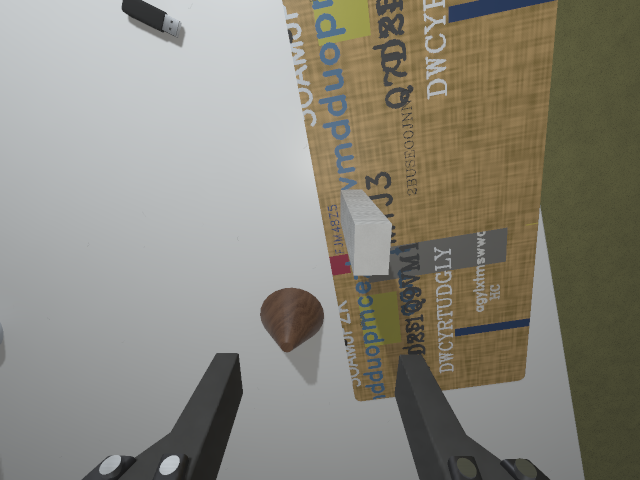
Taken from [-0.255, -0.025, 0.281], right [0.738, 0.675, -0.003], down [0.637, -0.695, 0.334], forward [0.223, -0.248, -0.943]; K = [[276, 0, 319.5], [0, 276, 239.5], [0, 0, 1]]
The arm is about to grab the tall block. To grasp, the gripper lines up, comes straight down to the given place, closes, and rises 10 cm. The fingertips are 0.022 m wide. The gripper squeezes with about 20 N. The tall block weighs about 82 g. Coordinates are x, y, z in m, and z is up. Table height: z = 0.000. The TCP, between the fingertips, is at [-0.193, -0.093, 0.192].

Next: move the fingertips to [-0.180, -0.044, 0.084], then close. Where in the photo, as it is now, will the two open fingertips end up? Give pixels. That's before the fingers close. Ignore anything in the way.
[333, 233] and [420, 233]

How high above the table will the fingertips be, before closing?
0.084 m

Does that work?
Yes.

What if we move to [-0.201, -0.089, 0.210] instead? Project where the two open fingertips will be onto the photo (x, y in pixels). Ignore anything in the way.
[216, 399] and [405, 401]

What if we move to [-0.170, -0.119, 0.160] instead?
[261, 377] and [376, 378]

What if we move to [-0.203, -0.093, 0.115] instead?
[260, 276] and [357, 277]

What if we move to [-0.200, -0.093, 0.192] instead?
[227, 365] and [385, 366]
